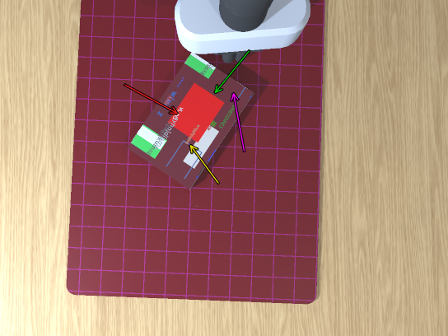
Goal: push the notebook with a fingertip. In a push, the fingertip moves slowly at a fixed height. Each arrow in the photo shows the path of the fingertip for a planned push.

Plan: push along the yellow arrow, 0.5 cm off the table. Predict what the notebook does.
It slides, and turns clockwise by about 20° (seen from above).
